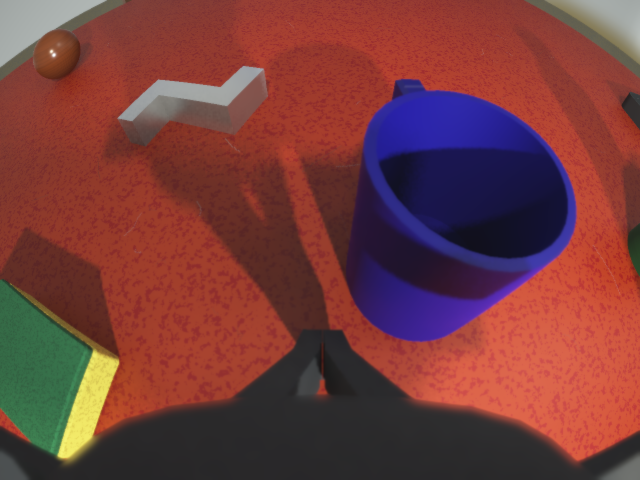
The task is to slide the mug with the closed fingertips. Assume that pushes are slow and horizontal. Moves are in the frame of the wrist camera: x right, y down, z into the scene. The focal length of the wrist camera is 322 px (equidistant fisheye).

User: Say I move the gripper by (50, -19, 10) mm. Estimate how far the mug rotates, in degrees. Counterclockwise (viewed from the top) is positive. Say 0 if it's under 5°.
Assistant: 32

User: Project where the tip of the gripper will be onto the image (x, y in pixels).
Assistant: (432, 295)

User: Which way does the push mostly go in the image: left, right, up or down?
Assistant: right

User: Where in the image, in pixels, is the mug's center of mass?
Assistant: (433, 224)

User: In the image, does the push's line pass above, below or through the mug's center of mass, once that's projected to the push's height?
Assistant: Below it

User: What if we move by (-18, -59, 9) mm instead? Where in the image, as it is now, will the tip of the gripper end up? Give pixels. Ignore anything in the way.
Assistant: (279, 204)
